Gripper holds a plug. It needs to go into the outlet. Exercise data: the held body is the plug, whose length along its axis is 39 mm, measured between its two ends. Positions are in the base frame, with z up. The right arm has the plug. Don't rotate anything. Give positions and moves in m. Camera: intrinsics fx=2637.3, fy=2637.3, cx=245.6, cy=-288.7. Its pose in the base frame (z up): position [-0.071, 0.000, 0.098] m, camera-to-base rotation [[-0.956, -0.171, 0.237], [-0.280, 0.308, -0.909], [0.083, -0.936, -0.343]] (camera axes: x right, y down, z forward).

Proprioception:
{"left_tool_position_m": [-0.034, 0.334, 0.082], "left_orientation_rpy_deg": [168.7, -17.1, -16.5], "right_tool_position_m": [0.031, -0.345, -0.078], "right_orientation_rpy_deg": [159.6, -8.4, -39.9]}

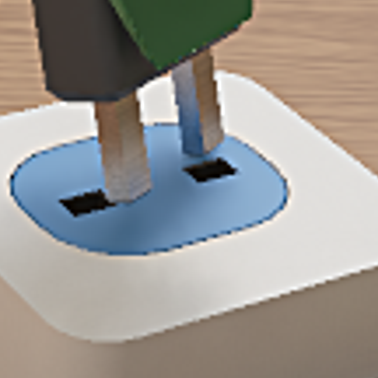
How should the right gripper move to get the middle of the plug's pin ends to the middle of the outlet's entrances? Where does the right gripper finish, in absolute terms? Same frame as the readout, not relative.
[0.033, -0.343, -0.080]

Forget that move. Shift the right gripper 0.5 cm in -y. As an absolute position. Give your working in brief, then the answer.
Now at [0.031, -0.345, -0.078]
Move by [0.000, -0.005, 0.000]
x: 0.031 + 0.000 = 0.031
y: -0.345 - 0.005 = -0.350
z: -0.078 + 0.000 = -0.078
Final answer: [0.031, -0.350, -0.078]
